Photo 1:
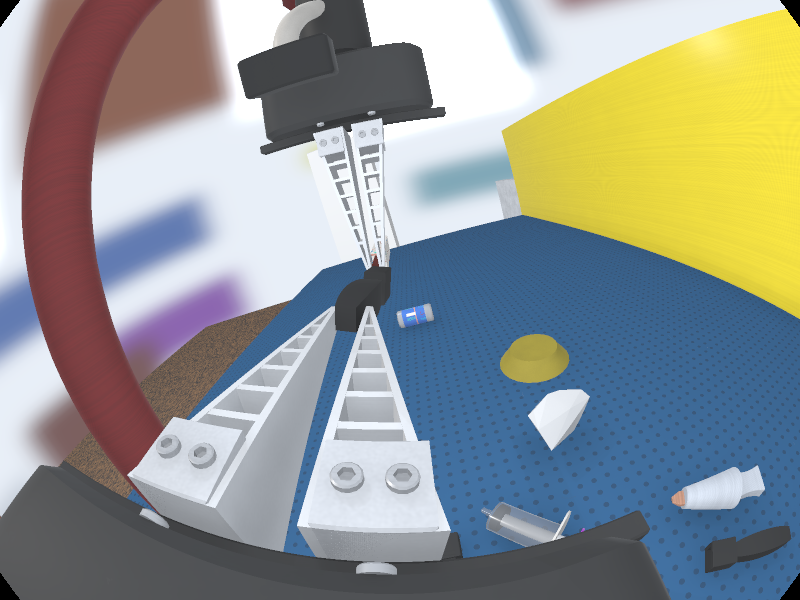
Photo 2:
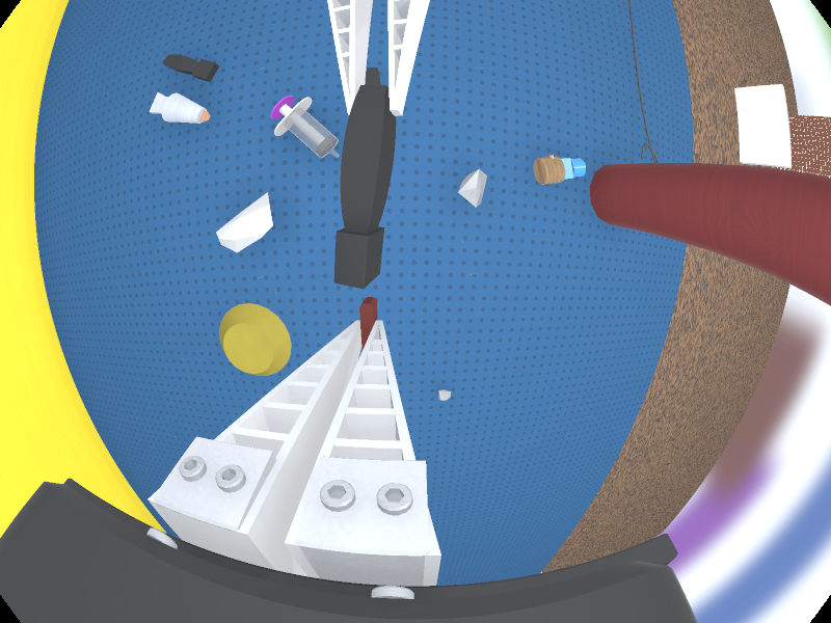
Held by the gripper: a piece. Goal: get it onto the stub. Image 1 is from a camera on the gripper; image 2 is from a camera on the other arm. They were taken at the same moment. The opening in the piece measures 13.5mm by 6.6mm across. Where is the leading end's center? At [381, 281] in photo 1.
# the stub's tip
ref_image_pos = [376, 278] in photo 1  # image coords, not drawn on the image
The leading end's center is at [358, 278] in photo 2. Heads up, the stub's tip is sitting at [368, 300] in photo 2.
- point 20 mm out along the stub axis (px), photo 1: [374, 287]
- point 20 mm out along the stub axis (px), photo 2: [366, 252]
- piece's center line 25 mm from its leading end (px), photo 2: [362, 217]
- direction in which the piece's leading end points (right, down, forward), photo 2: [-0.13, 0.89, 0.43]
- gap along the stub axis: 9.5 mm
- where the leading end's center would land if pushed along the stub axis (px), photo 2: [359, 300]
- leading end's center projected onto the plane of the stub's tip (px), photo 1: [381, 277]
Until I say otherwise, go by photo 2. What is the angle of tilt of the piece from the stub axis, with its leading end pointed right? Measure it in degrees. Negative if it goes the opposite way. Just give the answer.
-6
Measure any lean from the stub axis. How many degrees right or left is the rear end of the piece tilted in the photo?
6° right.
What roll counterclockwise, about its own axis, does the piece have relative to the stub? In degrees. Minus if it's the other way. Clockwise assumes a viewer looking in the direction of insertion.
-12
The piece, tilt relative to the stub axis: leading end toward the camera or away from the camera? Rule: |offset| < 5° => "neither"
away
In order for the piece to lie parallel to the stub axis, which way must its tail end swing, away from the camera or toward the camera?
away
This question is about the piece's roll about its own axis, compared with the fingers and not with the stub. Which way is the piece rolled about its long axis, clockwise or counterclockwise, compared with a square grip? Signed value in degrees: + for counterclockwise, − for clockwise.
-3
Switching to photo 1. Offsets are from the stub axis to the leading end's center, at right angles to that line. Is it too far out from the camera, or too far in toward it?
Too far in toward the camera, 1.5 mm.
